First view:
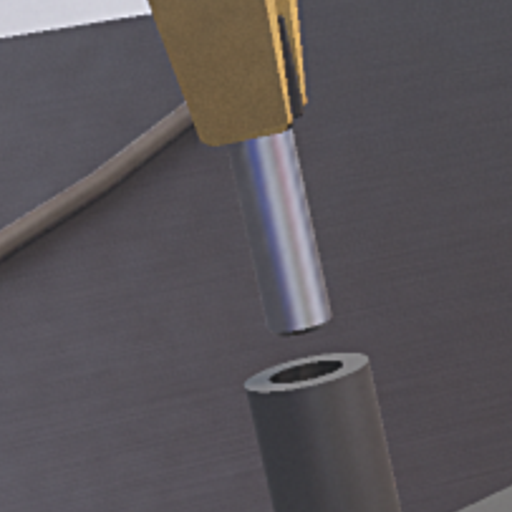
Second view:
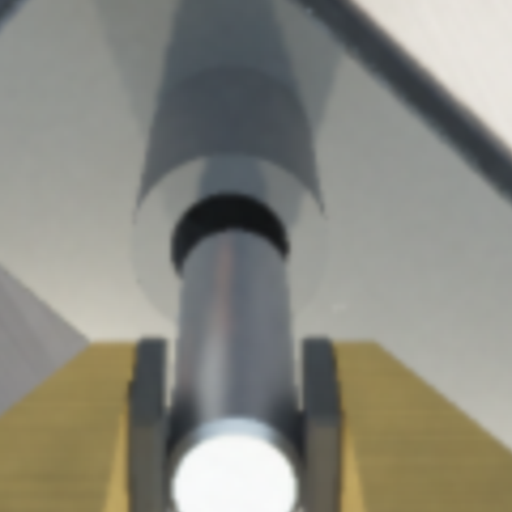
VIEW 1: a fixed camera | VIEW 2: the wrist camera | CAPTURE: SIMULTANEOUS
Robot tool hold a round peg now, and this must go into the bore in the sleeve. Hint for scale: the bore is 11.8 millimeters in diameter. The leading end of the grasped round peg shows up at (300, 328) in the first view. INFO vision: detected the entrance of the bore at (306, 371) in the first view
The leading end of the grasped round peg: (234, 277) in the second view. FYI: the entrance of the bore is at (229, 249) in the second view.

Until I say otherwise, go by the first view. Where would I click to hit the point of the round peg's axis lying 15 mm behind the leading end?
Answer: (280, 233)
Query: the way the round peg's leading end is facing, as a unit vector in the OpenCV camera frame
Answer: [0.20, 0.94, 0.28]
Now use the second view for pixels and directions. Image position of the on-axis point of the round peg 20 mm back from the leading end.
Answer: (234, 360)
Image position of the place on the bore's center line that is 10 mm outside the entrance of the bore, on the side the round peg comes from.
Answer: (229, 284)
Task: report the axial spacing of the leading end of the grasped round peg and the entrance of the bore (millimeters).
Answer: 6.7
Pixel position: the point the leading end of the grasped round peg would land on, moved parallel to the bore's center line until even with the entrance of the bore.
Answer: (234, 254)
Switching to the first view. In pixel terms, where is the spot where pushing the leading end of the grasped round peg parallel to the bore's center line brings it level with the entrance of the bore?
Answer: (310, 370)
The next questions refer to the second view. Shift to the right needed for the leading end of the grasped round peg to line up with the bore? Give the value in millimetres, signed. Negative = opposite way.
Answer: -0.5
